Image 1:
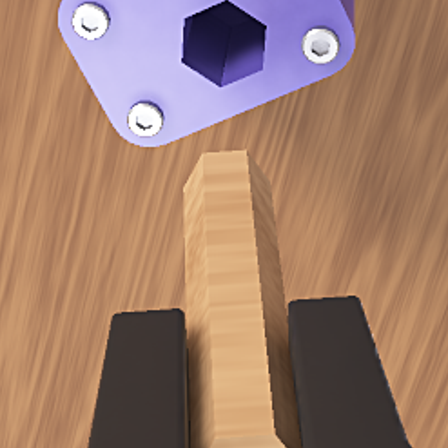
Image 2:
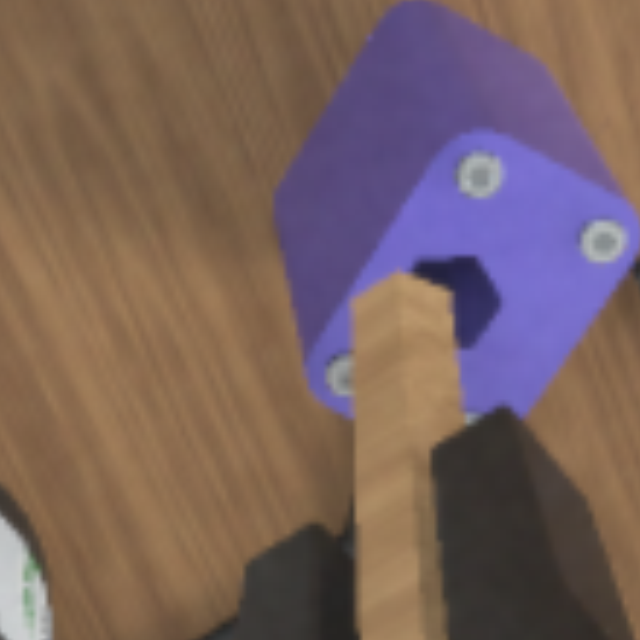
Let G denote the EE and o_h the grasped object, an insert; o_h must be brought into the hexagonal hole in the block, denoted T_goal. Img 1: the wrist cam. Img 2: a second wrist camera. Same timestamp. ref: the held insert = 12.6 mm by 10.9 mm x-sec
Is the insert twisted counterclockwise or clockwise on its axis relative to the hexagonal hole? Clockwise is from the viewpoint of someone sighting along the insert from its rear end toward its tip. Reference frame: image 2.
clockwise
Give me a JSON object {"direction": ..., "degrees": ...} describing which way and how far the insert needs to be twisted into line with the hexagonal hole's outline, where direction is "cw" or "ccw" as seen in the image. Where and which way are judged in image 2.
{"direction": "ccw", "degrees": 23}
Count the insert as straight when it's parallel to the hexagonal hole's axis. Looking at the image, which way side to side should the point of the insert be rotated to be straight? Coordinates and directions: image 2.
Left
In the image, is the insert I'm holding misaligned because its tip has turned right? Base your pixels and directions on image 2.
Yes
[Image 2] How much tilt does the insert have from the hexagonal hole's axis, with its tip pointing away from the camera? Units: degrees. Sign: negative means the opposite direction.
0
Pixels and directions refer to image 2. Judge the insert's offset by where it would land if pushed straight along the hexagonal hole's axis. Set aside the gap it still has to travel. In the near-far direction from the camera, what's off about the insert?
It's too near the camera.
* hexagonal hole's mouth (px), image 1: (223, 44)
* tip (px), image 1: (226, 184)
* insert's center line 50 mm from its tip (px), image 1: (241, 392)
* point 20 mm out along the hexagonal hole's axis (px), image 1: (213, 97)
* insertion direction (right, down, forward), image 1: [0.07, -0.47, 0.88]
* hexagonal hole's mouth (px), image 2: (445, 304)
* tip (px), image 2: (402, 320)
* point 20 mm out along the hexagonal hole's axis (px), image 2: (473, 380)
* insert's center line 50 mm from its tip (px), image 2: (422, 593)
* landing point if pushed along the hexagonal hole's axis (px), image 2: (376, 237)
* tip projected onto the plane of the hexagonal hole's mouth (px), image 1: (237, 119)
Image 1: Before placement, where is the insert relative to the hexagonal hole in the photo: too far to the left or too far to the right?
It's too far to the right.
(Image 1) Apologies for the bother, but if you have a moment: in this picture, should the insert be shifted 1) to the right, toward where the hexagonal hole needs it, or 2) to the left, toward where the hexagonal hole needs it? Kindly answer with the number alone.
2
